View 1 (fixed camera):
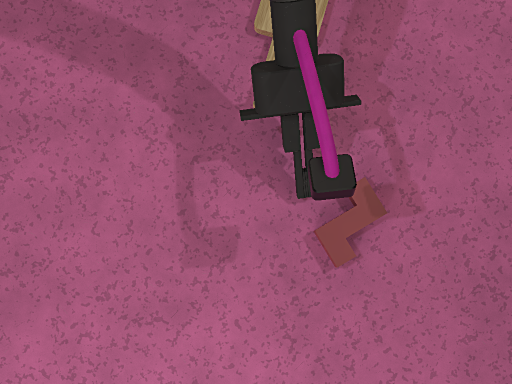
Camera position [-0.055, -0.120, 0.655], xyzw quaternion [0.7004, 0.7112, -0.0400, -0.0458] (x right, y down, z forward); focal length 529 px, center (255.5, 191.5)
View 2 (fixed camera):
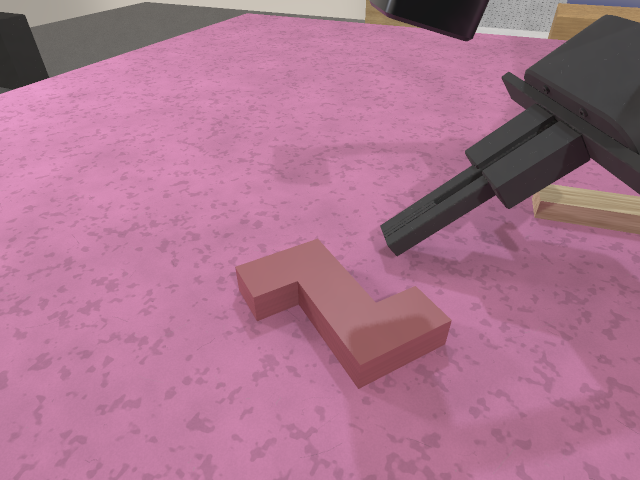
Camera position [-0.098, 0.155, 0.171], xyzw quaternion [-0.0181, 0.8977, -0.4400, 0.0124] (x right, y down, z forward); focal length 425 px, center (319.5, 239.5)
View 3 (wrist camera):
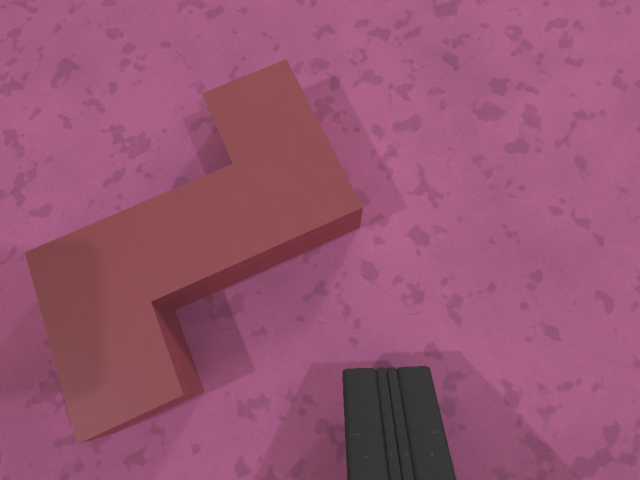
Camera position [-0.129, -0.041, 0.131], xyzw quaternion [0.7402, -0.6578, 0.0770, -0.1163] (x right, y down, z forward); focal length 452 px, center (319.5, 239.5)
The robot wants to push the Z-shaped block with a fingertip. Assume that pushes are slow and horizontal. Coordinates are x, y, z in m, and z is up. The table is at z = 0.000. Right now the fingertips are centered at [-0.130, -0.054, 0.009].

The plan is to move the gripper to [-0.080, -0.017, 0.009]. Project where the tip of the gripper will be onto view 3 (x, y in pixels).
[273, 186]

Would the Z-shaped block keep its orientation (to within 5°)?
No

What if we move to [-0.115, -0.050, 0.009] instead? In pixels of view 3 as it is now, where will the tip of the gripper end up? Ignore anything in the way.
[374, 318]
